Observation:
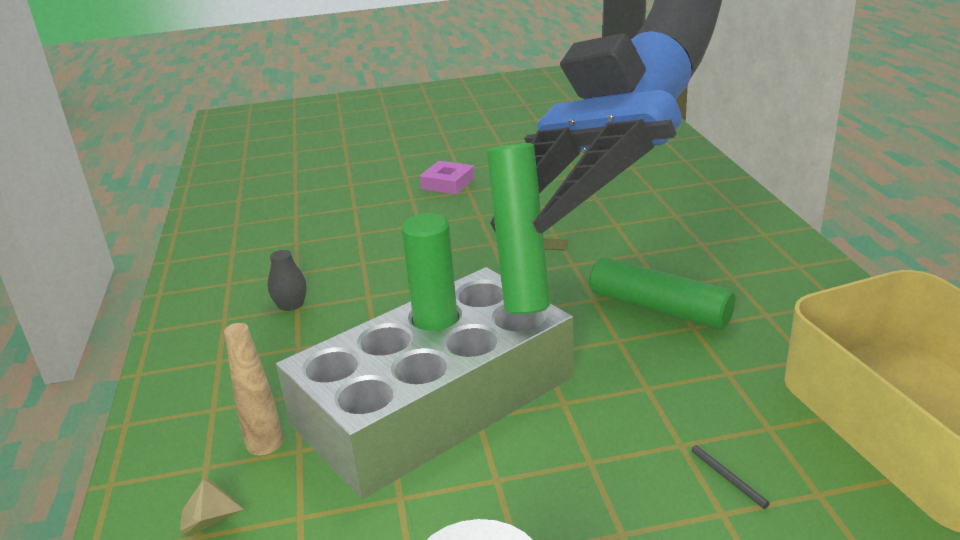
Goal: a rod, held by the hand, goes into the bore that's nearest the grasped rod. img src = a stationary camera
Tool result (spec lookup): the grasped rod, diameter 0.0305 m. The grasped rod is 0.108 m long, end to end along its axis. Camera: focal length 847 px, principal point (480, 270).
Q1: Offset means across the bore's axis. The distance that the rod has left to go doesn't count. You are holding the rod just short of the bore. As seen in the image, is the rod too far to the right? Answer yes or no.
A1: Yes

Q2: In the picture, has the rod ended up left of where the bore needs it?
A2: No

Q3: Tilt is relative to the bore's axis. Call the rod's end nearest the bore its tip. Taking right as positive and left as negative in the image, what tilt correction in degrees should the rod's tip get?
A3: -3°

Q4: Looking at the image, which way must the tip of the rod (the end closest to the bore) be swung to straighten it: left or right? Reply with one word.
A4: left

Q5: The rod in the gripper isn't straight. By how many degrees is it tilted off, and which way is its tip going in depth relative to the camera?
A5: 21°, tip toward the camera

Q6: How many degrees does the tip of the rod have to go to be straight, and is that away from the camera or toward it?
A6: 21°, away from the camera

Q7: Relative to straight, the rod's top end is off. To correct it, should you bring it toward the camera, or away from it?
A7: toward

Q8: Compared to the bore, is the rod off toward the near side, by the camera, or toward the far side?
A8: Toward the near side, 6.0 mm.

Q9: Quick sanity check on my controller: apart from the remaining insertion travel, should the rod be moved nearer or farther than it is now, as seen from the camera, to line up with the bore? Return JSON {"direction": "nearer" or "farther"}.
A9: {"direction": "farther"}

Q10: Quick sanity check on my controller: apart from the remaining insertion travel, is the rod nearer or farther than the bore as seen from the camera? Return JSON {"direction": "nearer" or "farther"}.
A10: {"direction": "nearer"}
